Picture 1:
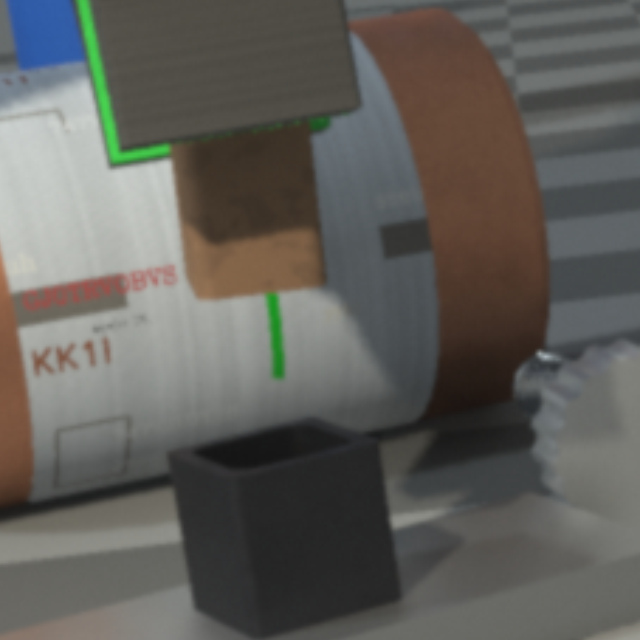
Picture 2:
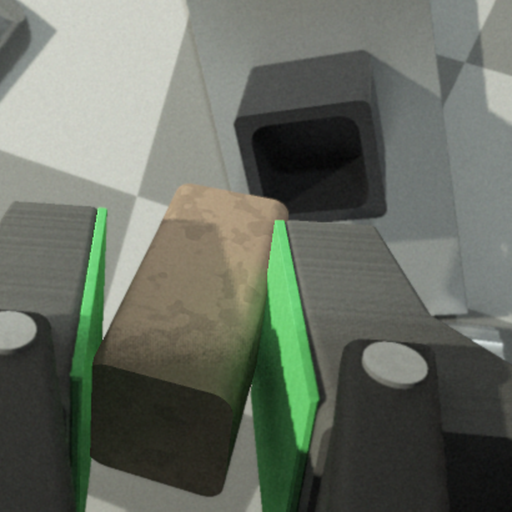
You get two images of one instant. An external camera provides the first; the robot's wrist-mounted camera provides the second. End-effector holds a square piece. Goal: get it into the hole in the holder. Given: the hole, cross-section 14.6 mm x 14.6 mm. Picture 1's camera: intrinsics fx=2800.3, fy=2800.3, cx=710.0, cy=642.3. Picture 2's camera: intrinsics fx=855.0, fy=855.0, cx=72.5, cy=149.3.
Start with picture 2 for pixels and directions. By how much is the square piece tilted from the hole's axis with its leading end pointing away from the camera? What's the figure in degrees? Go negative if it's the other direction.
-2

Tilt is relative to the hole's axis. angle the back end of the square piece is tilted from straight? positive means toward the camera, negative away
-2°

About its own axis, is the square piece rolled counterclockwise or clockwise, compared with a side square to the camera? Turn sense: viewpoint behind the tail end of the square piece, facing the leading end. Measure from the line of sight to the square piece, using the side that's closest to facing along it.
Counterclockwise

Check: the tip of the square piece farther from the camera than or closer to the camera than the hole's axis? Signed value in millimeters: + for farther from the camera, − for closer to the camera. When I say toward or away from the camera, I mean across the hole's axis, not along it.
0.7

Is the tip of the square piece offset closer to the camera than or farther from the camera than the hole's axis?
Farther

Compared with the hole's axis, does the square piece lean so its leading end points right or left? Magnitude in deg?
Right, 4 deg

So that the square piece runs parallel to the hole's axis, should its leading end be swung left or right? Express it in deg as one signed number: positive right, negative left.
-4

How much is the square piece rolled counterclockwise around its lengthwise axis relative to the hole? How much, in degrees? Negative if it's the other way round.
-17

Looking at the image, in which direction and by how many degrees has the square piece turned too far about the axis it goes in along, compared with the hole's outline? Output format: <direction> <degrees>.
clockwise 17
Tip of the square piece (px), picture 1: (255, 279)
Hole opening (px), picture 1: (271, 446)
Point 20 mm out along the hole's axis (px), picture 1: (243, 269)
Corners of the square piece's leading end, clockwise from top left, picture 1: (183, 272), (310, 257), (330, 286), (197, 302)
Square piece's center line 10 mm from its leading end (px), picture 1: (244, 185)
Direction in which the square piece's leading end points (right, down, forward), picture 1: [0.06, 0.93, 0.37]
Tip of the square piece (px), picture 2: (227, 238)
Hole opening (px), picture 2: (310, 167)
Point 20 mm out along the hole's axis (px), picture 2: (300, 246)
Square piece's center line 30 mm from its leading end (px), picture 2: (161, 415)
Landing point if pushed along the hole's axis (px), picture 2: (247, 160)
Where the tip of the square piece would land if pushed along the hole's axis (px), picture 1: (285, 463)

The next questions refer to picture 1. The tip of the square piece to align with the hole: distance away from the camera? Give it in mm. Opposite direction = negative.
8.6

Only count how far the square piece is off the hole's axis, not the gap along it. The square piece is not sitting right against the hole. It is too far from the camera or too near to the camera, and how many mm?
Too near to the camera, by 8.6 mm.
